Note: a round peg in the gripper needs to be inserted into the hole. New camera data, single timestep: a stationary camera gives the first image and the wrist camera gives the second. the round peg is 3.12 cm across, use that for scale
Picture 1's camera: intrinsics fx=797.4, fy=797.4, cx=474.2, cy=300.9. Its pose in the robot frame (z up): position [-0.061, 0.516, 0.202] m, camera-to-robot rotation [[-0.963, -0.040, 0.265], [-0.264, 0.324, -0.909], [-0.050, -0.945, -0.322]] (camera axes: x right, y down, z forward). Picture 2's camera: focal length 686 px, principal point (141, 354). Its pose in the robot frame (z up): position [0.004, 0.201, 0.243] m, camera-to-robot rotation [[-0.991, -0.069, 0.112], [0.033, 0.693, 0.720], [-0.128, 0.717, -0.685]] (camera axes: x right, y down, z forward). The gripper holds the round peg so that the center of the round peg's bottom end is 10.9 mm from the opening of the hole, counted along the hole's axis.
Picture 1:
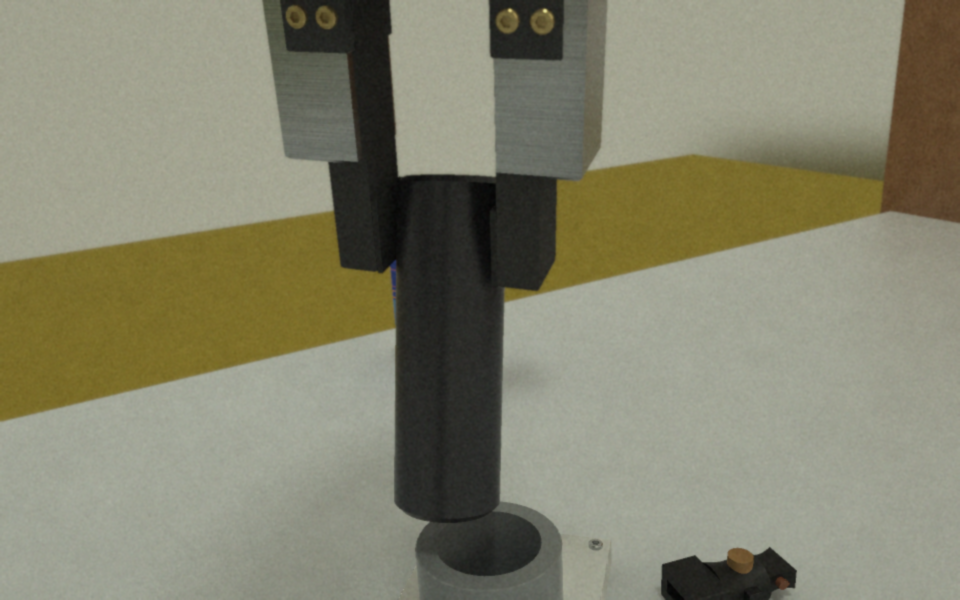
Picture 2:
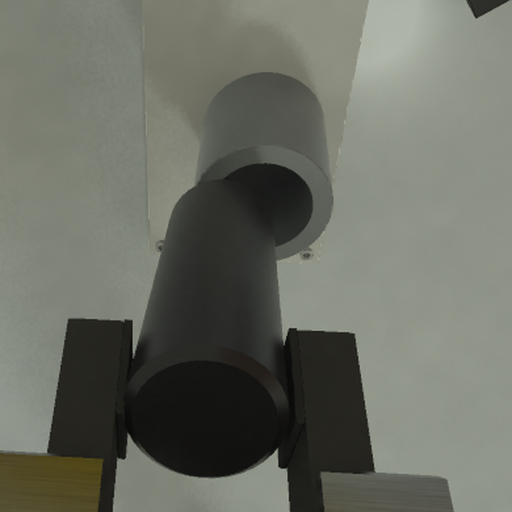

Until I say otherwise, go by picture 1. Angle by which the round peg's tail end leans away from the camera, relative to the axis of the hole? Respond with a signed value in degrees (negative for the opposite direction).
+13
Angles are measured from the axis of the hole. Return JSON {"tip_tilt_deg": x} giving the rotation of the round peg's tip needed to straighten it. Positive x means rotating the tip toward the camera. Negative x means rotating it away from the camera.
{"tip_tilt_deg": -13}
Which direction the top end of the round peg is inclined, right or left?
It is inclined to the right.
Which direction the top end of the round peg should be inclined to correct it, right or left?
It should be inclined to the left.
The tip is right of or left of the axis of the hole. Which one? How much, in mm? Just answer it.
11.5 mm left
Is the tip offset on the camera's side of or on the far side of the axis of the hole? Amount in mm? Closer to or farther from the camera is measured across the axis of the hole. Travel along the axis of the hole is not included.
3.4 mm to the far side
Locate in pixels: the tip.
(447, 505)
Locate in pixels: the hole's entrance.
(488, 541)
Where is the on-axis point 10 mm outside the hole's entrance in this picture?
(486, 512)
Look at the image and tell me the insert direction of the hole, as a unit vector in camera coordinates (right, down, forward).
[0.05, 0.95, 0.32]
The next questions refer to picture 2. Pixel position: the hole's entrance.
(261, 208)
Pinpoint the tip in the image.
(220, 227)
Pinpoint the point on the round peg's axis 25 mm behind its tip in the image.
(217, 262)
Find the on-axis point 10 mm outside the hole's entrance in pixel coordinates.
(261, 227)
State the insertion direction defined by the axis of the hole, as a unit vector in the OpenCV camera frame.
[0.13, -0.72, 0.68]
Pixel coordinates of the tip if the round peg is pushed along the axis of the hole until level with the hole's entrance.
(222, 207)
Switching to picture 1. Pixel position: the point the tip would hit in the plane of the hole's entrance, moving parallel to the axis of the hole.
(449, 537)
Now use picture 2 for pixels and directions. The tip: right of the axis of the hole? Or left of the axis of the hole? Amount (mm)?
12.0 mm left
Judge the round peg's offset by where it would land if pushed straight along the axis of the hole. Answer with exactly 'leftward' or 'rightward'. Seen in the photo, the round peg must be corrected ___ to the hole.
rightward
